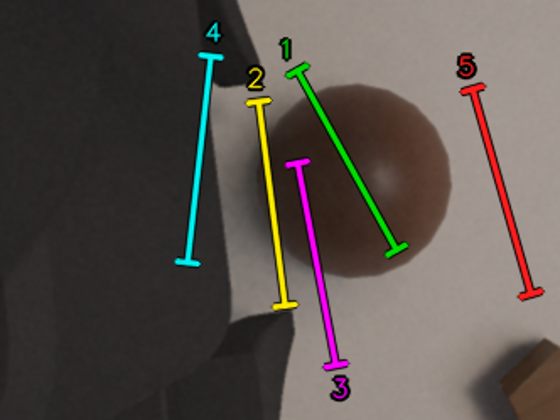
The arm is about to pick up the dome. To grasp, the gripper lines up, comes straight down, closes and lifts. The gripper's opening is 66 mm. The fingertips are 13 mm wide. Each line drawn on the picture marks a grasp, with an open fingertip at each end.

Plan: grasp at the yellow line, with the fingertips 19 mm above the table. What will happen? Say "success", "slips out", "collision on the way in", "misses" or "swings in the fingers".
slips out
